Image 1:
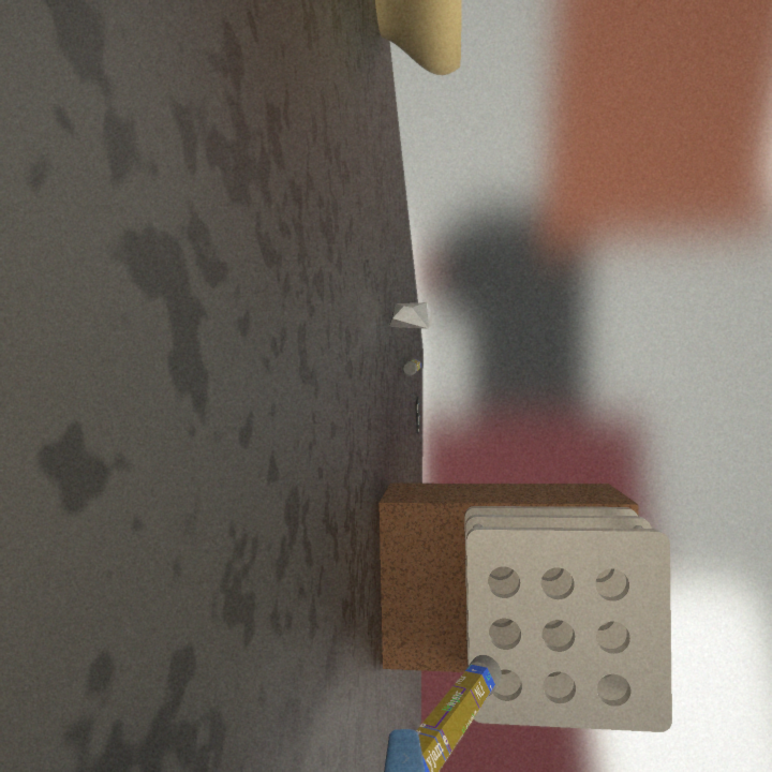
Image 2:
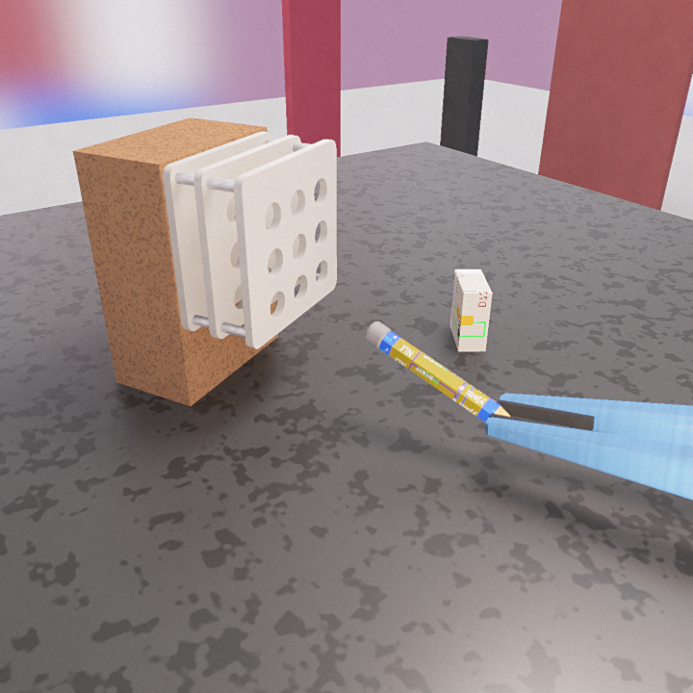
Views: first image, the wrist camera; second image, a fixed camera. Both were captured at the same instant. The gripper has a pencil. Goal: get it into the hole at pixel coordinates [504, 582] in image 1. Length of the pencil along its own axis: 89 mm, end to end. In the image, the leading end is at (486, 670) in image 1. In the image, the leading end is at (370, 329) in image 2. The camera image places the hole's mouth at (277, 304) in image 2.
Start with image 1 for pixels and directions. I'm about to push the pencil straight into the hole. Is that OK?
No. Swing the pencil's back end 18° right and 10° away from the camera, pivoting on its leading end. Shift the pencil 12.1 mm right and 12.8 mm toward the camera. Then slide it straight in.
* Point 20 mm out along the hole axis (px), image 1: (509, 602)
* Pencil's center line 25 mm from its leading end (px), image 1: (463, 702)
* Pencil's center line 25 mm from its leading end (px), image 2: (413, 359)
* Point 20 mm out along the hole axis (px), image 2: (314, 313)
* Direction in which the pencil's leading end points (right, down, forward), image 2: [-0.78, -0.55, 0.30]
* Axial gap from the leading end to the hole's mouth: 41.7 mm
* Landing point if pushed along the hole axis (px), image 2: (294, 311)
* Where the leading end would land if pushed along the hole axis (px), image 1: (480, 616)
